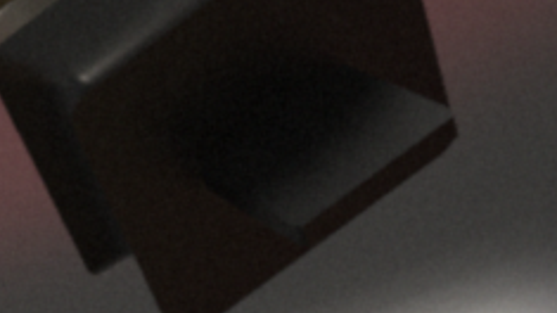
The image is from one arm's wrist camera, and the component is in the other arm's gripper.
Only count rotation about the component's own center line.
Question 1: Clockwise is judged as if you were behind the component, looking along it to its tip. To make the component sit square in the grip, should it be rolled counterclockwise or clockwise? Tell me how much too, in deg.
clockwise, 18°
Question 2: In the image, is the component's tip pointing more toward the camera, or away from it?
toward
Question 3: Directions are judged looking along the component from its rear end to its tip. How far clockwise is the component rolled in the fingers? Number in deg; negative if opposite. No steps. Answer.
-18
